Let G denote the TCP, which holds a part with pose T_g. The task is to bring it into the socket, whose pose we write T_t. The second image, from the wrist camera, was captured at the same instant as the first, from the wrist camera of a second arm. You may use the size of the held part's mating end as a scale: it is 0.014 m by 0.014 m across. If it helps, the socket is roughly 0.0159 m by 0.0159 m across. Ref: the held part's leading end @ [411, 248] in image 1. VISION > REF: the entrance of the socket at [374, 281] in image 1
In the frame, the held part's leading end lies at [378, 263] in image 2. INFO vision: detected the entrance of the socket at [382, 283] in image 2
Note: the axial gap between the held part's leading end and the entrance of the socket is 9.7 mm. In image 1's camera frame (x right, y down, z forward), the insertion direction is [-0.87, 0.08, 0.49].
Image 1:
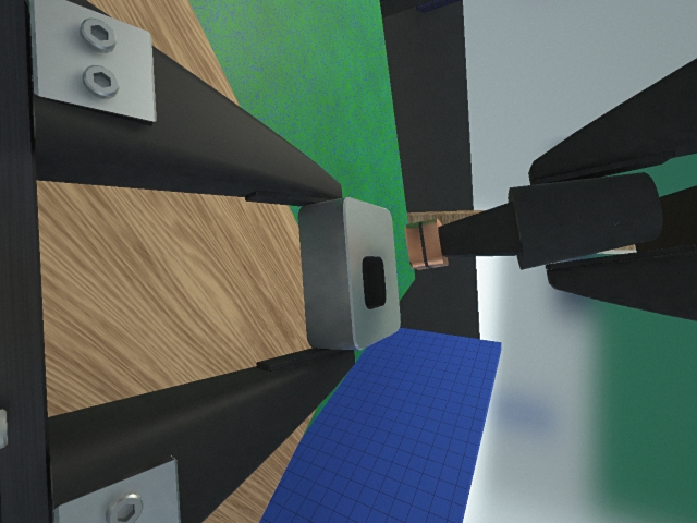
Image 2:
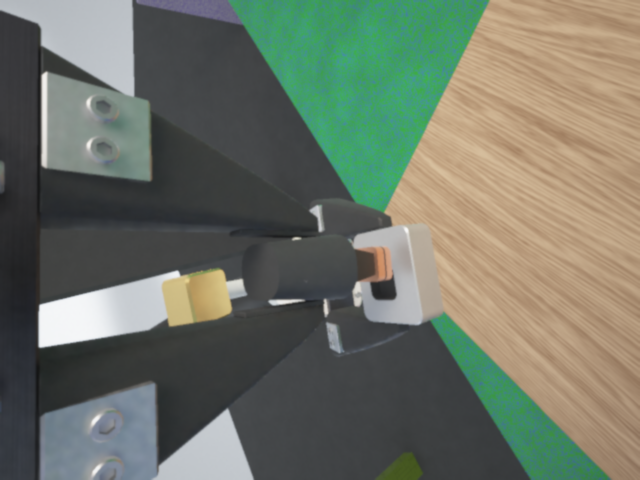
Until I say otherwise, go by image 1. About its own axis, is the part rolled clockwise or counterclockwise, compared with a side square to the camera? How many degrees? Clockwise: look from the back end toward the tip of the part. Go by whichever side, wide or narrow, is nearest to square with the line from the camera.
6.6 deg clockwise

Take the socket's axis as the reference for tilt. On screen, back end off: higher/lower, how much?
Higher, 3.9°

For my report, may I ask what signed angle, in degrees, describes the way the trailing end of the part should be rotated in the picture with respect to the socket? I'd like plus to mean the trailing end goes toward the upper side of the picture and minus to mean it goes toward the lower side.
-3.9°

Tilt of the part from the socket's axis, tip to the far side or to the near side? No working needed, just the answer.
Near side

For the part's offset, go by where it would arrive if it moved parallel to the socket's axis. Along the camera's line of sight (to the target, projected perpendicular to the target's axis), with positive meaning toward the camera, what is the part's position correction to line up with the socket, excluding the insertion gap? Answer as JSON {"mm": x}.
{"mm": 9.1}

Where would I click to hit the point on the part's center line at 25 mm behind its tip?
[495, 233]

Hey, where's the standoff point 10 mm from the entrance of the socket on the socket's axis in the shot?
[405, 280]

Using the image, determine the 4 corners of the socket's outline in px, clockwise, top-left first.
[361, 256], [383, 256], [387, 304], [365, 311]

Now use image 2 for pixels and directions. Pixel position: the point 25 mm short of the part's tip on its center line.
[338, 266]

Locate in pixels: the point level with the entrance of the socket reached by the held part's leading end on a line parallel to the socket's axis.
[393, 261]

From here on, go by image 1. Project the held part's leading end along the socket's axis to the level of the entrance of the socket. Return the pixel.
[383, 251]
